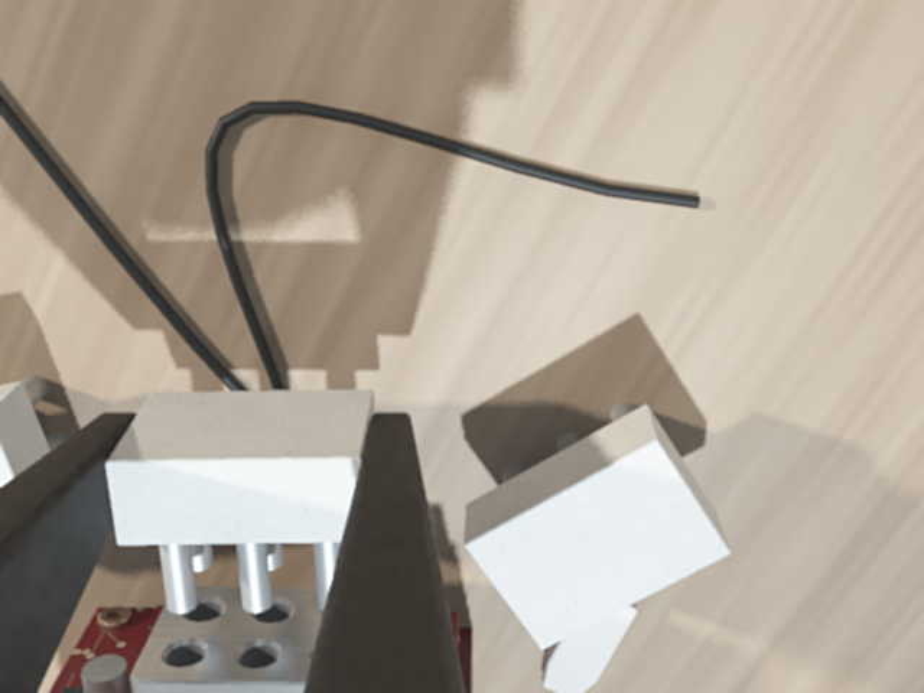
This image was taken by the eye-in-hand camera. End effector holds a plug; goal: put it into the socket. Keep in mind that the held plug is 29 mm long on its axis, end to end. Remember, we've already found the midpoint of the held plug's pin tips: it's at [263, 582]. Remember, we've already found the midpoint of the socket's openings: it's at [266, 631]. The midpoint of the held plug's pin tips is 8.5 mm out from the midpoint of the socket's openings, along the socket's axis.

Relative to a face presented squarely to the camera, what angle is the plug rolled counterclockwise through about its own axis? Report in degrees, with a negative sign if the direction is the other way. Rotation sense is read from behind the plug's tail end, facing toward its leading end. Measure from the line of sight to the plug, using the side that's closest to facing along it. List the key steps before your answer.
Across its leading end, its midline runs from [181, 583] to [346, 581]
Square to the camera, that would run from [178, 594] to [346, 571]
So it's rolled about 13° clockwise
=> -13
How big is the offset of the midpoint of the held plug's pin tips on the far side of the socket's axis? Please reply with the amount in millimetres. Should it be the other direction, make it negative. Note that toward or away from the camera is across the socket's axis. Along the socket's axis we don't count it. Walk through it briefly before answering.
Leading end at [263, 582], socket at [266, 631]
Gap along the axis ≈ 8.5 mm
Pushed straight in, it lands at [267, 626]
Its miss has a component of 4.8 px farther from the camera
Scale that way ≈ 3.54 px/mm
Offset = 4.8 / 3.54 = 1.4 mm
=> +1.4
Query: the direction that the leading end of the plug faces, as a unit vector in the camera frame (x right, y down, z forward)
[0.01, 0.93, 0.36]
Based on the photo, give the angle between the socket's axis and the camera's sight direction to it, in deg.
55
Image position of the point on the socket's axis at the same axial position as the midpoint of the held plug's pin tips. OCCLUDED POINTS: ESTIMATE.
[262, 587]
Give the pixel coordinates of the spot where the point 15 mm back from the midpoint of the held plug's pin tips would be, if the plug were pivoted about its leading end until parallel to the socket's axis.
[257, 502]
